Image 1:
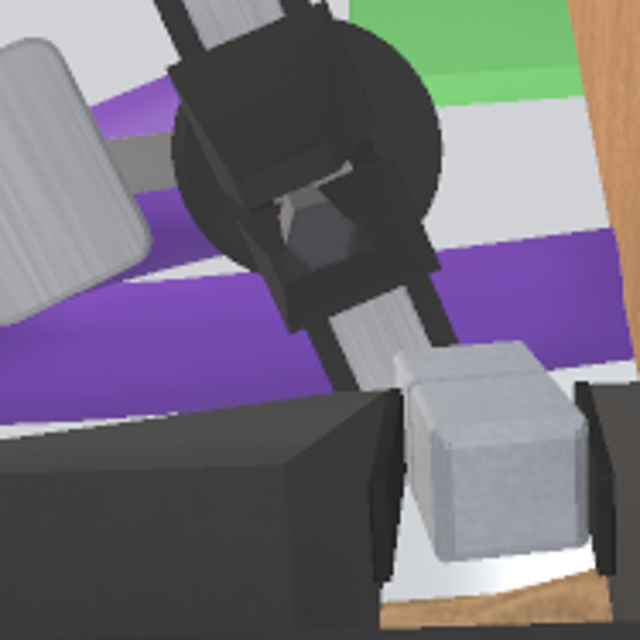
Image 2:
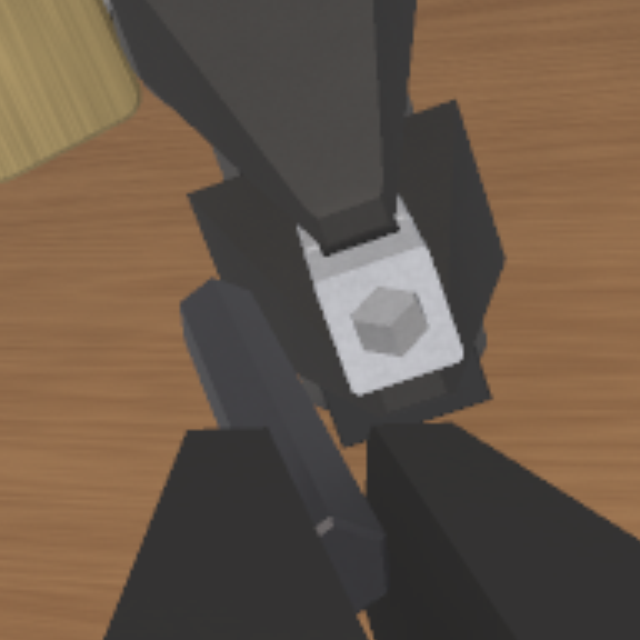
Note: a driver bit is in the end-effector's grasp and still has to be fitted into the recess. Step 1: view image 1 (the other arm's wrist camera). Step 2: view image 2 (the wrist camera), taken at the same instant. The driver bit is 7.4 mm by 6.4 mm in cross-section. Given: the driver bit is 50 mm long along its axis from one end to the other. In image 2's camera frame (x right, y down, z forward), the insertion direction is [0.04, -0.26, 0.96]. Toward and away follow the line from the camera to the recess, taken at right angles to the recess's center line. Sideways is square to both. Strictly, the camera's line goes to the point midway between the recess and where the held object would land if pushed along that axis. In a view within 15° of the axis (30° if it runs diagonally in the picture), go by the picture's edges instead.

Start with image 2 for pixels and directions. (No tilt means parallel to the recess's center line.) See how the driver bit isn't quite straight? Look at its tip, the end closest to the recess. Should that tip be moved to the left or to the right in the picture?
Right
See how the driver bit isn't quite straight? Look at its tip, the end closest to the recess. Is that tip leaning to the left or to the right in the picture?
Left
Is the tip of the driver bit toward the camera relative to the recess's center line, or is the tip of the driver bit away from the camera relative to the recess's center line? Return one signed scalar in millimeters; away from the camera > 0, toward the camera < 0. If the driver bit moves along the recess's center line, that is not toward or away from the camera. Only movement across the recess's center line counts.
-10.3
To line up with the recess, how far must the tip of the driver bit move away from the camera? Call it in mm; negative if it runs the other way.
10.3
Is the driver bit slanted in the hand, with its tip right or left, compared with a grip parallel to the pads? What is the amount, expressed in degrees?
left, 1.5°
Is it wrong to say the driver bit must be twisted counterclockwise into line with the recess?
No
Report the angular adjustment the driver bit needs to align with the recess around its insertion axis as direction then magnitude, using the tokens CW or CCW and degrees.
CCW 12.3
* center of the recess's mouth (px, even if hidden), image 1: (462, 403)
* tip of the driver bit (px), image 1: (320, 235)
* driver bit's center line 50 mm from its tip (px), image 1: (305, 210)
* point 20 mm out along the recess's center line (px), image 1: (431, 350)
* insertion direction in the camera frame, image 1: [0.18, 0.25, -0.95]
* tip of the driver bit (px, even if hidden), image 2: (216, 314)
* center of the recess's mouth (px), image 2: (389, 321)
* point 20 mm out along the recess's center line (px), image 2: (421, 399)
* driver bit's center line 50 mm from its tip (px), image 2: (337, 570)
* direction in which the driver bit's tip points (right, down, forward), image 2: [-0.07, -0.24, 0.97]
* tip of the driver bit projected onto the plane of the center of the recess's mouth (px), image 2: (210, 264)
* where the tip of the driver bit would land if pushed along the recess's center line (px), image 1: (332, 264)
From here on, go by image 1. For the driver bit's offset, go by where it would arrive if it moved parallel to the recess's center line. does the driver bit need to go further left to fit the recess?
no
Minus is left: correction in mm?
5.0 mm
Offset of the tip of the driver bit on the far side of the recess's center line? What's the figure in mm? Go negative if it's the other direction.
-17.8
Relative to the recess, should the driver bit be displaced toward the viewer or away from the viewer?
Away from the viewer
